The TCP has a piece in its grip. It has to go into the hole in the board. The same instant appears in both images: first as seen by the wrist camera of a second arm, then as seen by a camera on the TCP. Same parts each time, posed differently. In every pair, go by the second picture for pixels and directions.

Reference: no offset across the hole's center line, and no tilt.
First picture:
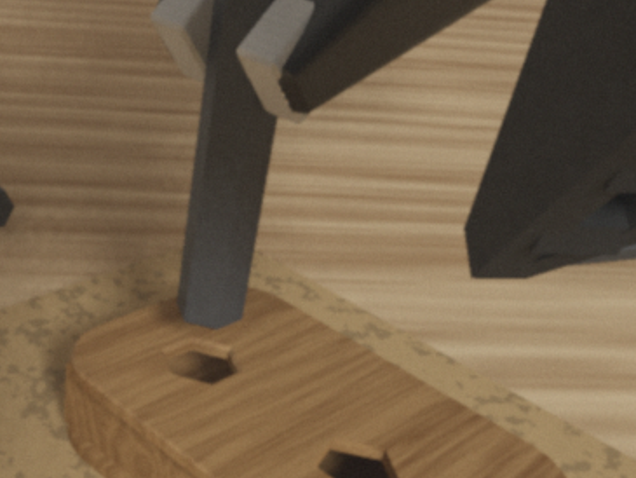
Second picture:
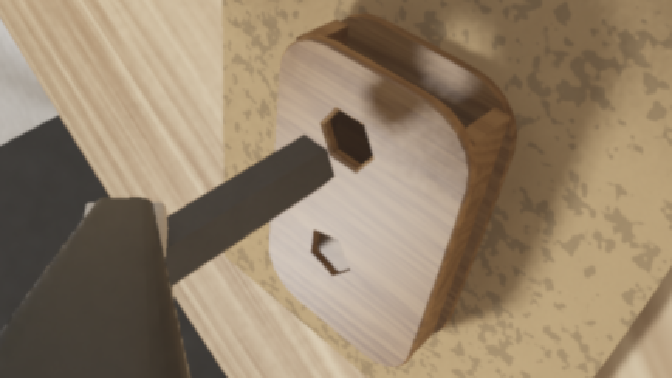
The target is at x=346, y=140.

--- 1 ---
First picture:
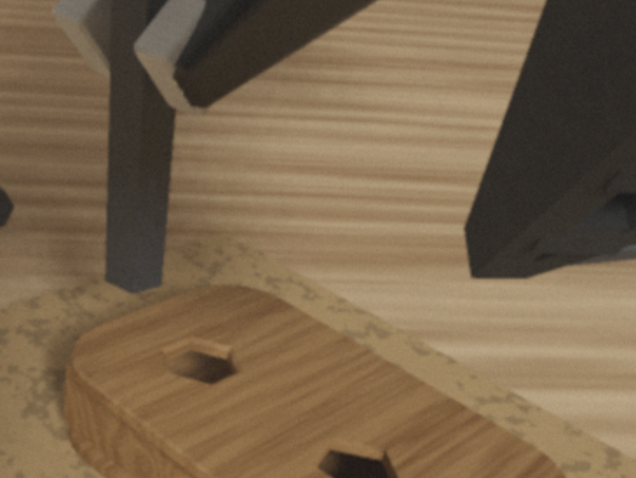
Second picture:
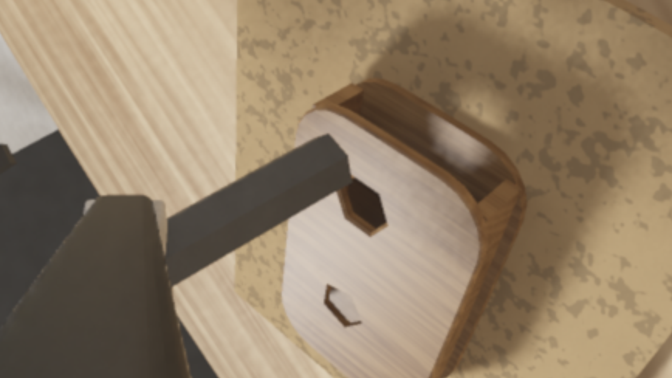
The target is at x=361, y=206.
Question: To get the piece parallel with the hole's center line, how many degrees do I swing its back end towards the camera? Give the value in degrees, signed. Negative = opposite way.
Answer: 10
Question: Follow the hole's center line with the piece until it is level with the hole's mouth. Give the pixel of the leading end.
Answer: x=366, y=138

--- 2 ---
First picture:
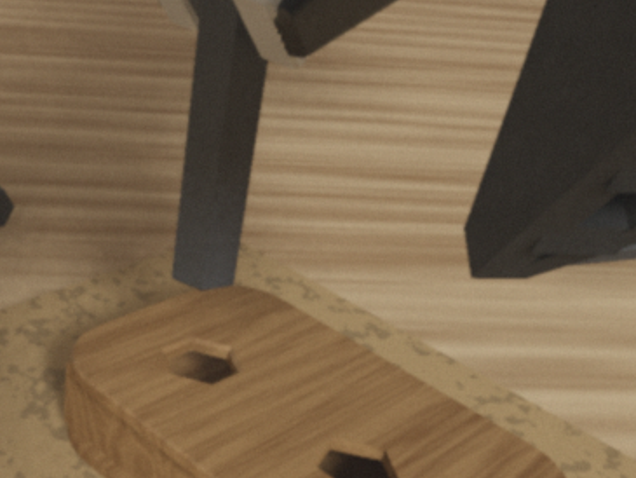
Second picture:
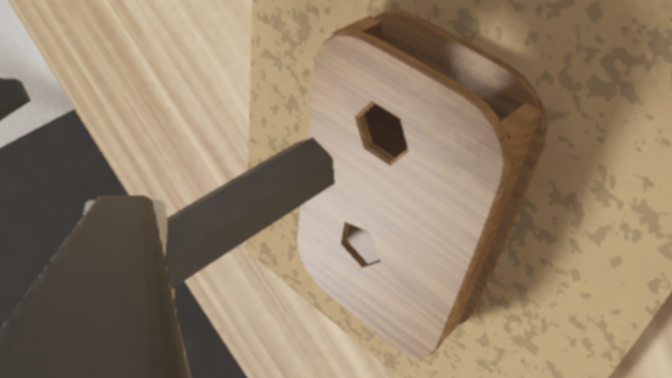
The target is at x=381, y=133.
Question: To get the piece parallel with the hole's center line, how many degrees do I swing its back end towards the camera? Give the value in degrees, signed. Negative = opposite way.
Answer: 1
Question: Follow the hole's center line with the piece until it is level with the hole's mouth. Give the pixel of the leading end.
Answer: x=372, y=126

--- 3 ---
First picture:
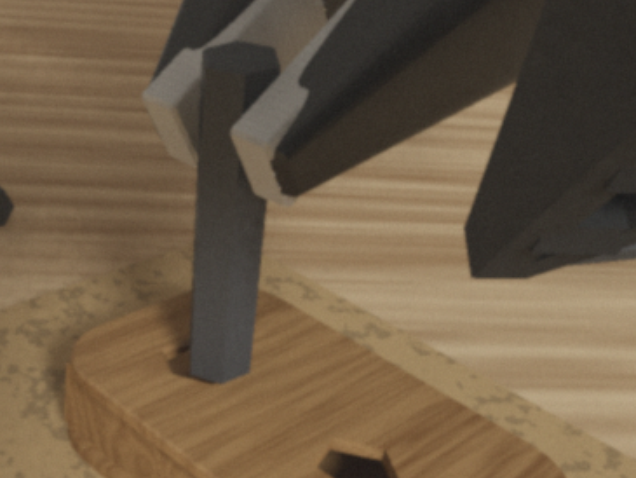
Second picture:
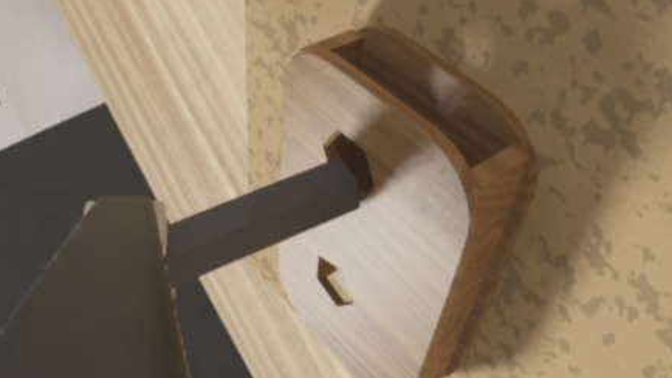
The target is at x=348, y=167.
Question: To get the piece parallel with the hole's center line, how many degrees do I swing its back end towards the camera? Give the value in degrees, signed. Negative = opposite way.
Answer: 4
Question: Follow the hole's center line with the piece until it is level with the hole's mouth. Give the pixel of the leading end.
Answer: x=348, y=182

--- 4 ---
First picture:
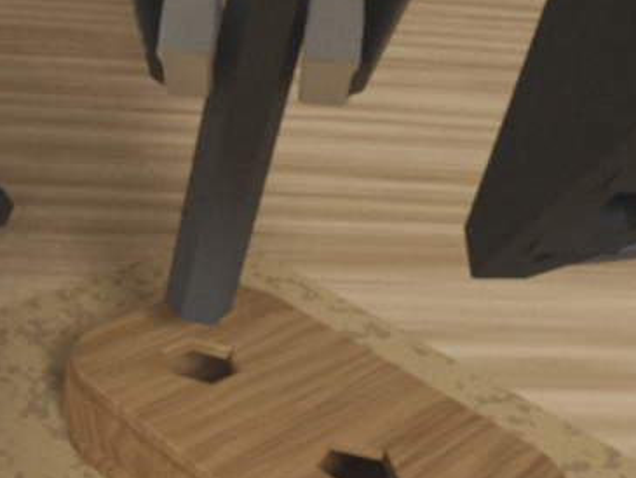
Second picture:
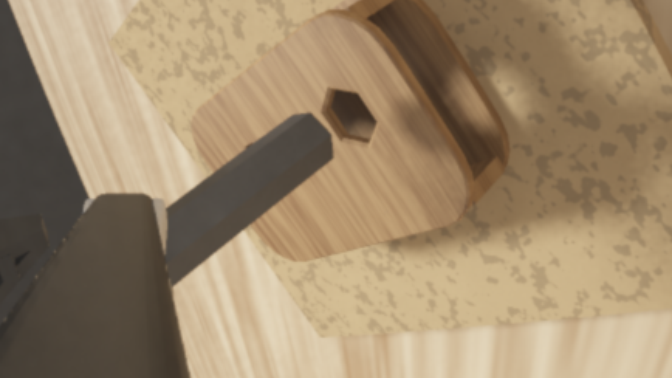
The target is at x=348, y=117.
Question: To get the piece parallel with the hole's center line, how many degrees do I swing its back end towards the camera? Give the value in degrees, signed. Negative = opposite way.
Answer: 6
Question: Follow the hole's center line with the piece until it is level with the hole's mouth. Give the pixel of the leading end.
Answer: x=348, y=109
